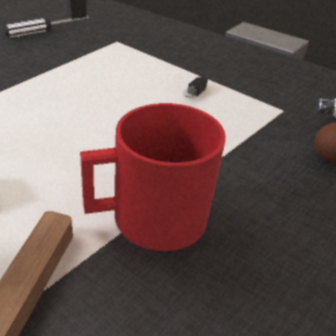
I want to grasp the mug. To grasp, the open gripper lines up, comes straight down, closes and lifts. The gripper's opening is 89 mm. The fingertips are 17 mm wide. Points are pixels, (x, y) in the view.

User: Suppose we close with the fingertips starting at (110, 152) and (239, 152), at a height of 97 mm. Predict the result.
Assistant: The fingers miss it, and close on air.
